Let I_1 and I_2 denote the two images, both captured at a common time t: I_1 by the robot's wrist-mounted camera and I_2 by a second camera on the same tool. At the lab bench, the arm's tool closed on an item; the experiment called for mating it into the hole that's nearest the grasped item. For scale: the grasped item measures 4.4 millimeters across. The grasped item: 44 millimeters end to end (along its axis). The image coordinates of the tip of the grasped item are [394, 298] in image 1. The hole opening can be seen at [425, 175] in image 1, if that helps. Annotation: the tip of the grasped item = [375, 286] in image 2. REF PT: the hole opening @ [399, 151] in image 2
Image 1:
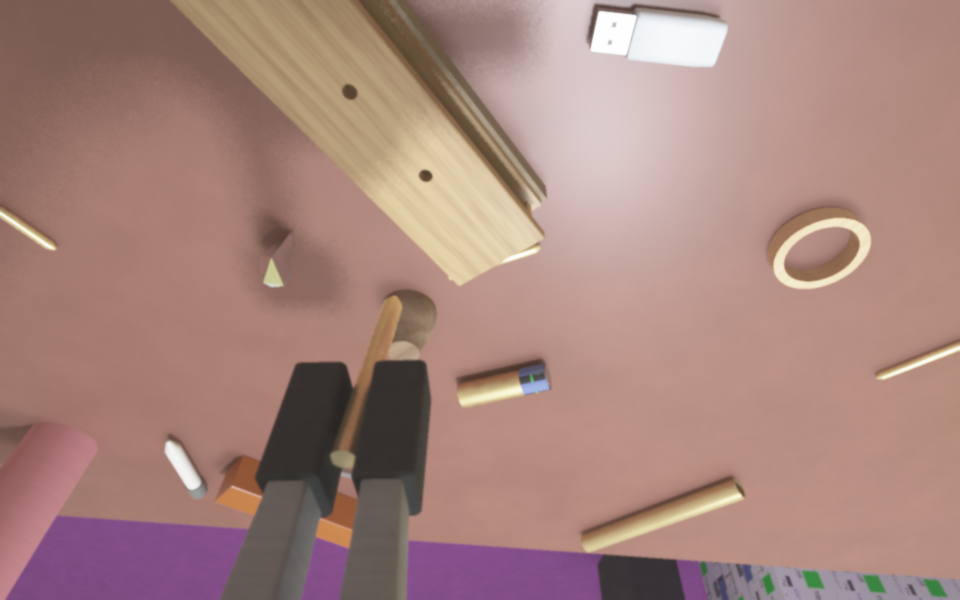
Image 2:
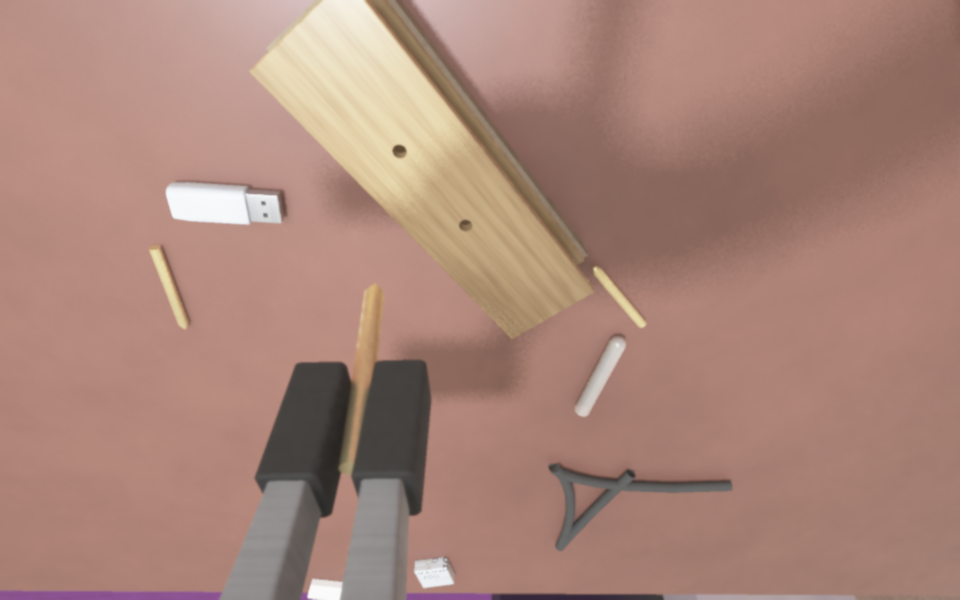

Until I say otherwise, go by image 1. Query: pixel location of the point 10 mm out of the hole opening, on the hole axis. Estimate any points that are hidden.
[422, 192]
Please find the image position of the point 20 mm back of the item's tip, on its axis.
[375, 358]
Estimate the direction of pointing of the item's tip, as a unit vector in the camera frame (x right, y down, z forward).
[0.05, -0.58, 0.81]
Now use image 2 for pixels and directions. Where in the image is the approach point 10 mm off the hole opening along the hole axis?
[396, 164]
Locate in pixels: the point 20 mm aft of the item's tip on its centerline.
[366, 355]
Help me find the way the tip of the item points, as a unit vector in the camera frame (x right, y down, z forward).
[-0.06, -0.69, 0.72]
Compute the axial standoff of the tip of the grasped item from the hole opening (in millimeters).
64.6
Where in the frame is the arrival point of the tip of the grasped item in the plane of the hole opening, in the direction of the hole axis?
[400, 167]
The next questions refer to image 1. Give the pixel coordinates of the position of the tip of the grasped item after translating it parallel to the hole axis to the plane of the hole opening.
[425, 161]
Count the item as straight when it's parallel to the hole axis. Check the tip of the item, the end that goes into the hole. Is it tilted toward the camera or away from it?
Away from it
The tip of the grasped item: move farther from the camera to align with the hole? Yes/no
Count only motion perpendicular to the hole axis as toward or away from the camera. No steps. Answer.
Yes
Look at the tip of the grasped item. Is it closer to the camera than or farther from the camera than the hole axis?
Closer
